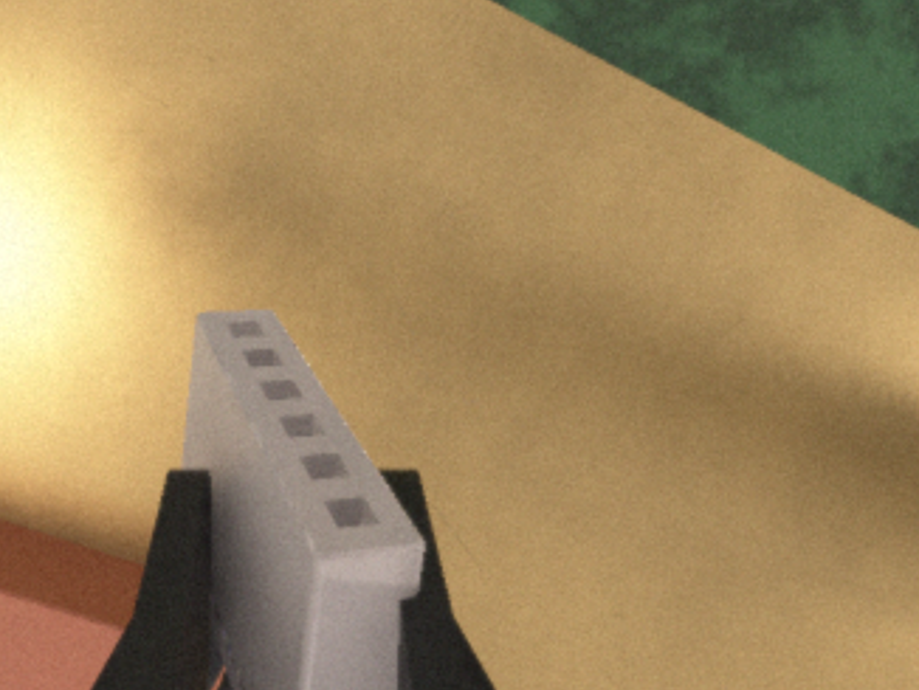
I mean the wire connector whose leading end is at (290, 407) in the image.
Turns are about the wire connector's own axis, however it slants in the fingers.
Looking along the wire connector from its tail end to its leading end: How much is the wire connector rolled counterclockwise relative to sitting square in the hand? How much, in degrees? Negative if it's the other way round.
-17.6

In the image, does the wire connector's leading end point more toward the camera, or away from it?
Toward

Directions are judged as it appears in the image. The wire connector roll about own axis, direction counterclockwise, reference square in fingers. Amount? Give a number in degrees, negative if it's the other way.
17.6

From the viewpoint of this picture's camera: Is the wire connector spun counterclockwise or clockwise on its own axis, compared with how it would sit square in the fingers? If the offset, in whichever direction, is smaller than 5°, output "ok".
Counterclockwise

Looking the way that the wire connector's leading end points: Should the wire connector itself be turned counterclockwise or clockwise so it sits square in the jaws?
Counterclockwise
